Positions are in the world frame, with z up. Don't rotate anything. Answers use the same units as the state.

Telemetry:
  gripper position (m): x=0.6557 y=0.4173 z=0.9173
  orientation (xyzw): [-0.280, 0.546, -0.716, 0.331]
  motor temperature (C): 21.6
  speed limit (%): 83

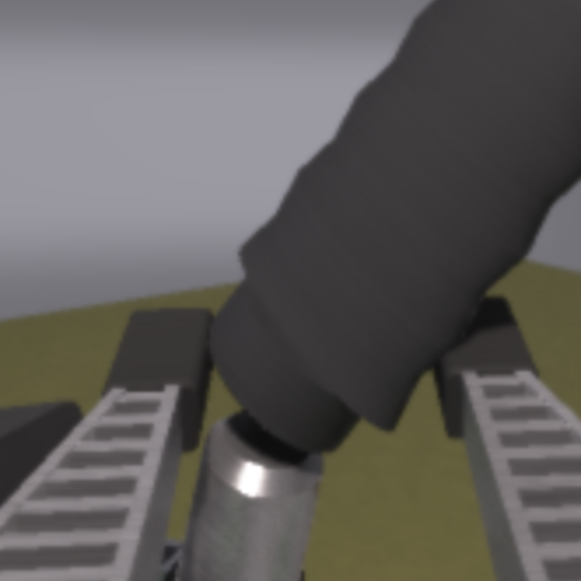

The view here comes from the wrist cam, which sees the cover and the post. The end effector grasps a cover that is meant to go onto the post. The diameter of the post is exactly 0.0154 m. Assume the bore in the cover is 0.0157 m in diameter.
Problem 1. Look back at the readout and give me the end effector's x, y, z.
x=0.6557 y=0.4173 z=0.9173
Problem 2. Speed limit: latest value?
83%
